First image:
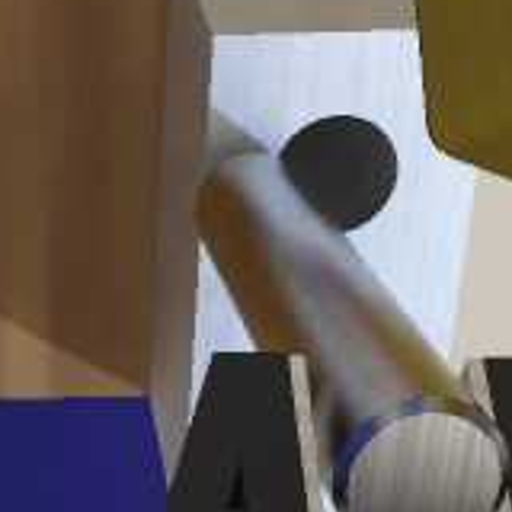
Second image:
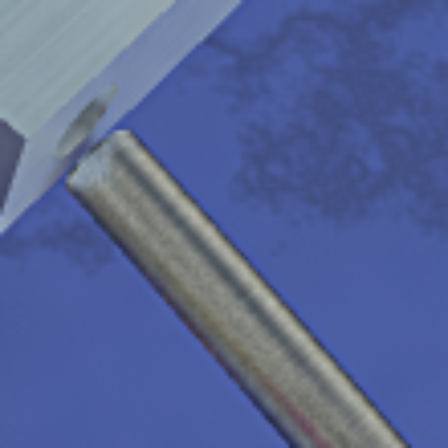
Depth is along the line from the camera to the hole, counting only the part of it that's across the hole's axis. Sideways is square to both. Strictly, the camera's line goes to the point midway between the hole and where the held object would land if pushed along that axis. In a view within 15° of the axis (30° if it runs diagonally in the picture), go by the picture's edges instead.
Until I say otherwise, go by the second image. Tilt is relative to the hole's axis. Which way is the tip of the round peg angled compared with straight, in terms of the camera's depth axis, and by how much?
Away from the camera, 4°
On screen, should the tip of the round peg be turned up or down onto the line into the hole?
down
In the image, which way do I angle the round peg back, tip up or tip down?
Tip down
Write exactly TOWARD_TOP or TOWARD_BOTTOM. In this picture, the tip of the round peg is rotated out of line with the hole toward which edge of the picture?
TOWARD_TOP
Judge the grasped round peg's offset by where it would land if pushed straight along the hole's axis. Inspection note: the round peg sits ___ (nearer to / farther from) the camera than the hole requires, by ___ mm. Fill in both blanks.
Farther from, 6.5 mm
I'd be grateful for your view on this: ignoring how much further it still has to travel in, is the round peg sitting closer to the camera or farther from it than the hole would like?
farther
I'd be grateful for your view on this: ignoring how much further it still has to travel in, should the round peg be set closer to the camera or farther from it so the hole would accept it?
closer
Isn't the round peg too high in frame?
No
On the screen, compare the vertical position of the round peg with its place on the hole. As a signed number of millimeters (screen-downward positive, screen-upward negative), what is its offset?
+1.7 mm
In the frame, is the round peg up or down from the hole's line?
It's down from the line in the frame.
